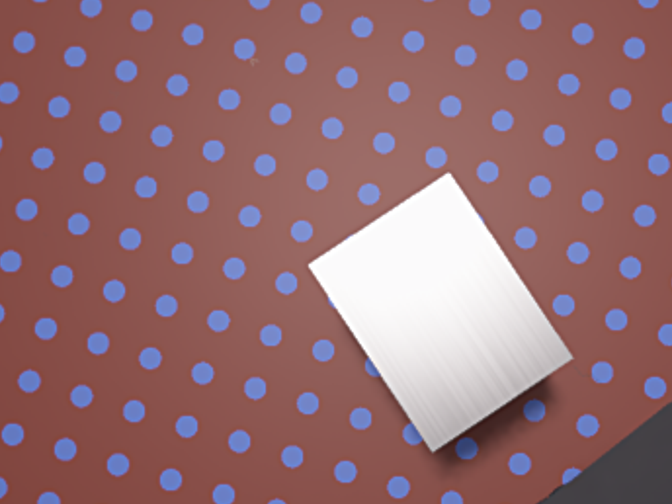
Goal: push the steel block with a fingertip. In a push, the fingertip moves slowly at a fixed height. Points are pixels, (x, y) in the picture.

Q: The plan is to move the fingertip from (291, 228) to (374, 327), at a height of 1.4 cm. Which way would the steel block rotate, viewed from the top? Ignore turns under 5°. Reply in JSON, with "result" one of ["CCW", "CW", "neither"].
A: {"result": "CCW"}
